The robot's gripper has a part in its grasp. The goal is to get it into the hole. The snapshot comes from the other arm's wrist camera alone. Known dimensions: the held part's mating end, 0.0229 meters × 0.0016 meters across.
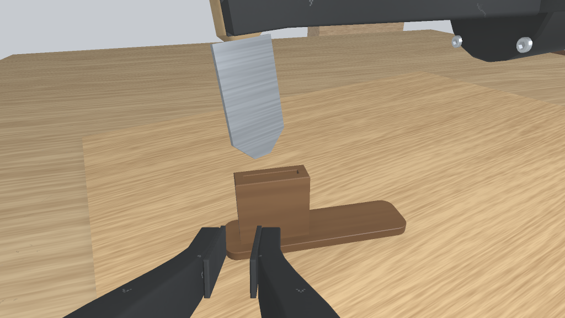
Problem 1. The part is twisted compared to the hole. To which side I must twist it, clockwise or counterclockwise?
Clockwise
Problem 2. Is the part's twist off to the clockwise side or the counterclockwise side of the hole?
counterclockwise
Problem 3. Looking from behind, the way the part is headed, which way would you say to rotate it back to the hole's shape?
Clockwise.
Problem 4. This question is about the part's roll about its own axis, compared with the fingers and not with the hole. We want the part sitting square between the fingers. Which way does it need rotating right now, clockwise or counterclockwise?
It needs rotating clockwise, by 27.7°.
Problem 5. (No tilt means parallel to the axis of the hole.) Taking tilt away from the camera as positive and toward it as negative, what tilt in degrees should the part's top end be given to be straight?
-6.0°
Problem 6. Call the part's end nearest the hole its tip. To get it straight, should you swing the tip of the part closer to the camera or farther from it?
farther
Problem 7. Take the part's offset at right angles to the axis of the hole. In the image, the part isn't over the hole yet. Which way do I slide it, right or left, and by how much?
Right, 3.3 mm
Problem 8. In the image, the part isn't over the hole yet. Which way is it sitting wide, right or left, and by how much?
Left, 3.3 mm
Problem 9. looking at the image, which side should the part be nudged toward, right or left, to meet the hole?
right
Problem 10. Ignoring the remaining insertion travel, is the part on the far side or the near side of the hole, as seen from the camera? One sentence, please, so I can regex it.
It is on the near side.
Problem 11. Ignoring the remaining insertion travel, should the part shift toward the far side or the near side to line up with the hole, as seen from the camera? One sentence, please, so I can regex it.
It should shift toward the far side.
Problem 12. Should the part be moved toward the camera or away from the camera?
away from the camera
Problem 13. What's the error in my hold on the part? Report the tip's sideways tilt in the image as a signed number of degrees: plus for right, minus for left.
6.6°
